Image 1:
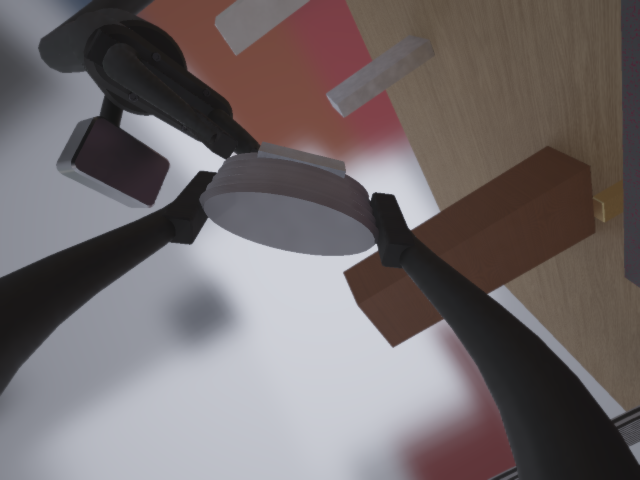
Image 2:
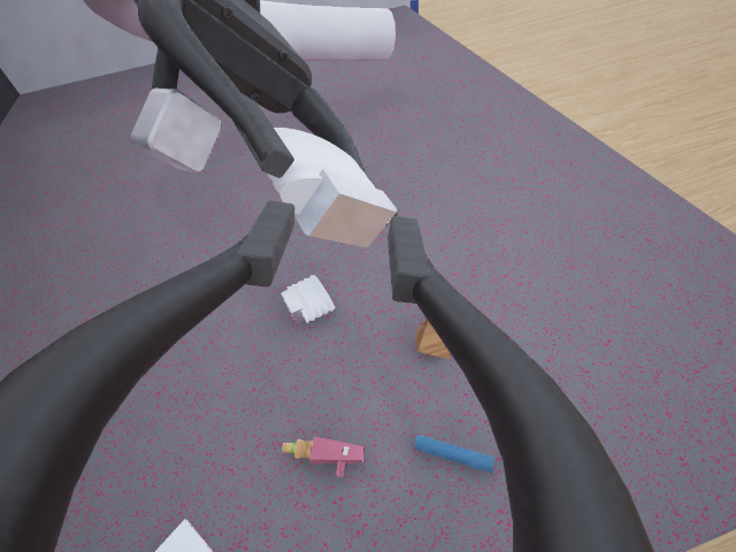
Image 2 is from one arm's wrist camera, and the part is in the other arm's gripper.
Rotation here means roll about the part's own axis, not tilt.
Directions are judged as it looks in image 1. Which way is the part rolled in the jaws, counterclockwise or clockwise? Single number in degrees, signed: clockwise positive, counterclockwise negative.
7
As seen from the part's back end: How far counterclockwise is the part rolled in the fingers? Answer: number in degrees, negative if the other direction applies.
-7
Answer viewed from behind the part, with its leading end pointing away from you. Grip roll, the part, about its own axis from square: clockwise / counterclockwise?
clockwise
